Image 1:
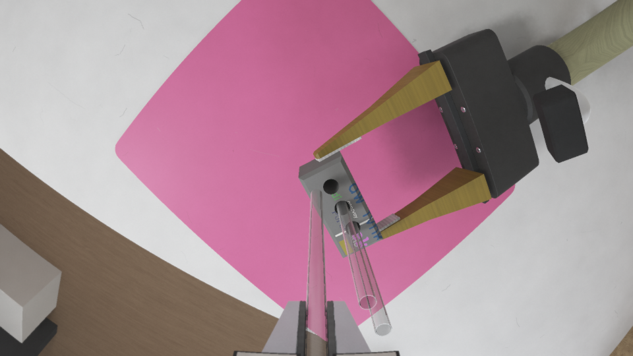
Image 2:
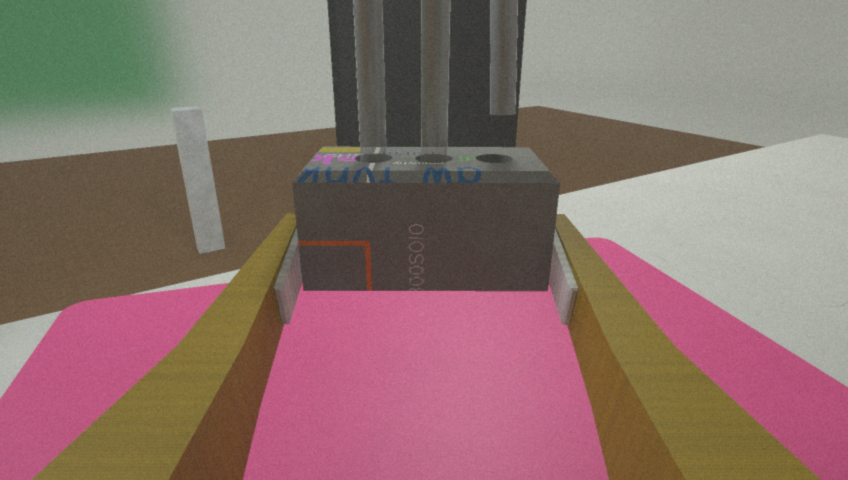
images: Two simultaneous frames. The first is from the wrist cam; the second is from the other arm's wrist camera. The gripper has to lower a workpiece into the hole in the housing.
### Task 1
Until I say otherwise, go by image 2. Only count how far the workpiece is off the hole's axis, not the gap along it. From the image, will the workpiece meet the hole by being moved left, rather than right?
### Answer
Yes
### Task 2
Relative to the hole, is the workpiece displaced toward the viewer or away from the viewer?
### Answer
Away from the viewer
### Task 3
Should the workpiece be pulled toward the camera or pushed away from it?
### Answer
pulled
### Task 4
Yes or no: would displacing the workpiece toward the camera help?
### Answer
Yes
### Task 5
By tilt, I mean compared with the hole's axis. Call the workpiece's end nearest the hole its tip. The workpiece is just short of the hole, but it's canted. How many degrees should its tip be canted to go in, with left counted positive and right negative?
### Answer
+3°
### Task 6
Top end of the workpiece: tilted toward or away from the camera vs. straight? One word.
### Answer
away
